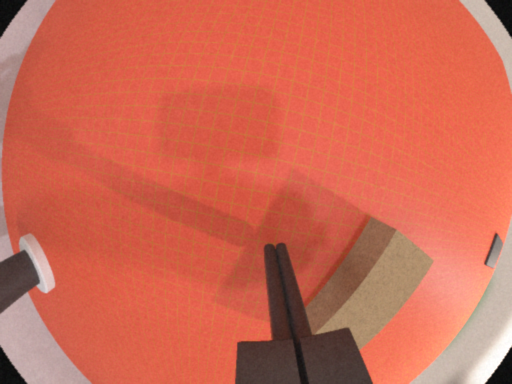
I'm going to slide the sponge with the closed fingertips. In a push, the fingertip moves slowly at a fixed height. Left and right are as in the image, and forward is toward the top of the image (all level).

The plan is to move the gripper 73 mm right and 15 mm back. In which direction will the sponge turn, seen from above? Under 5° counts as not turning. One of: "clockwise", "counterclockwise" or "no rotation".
clockwise

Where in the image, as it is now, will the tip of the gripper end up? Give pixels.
(372, 261)

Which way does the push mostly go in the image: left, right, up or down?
right
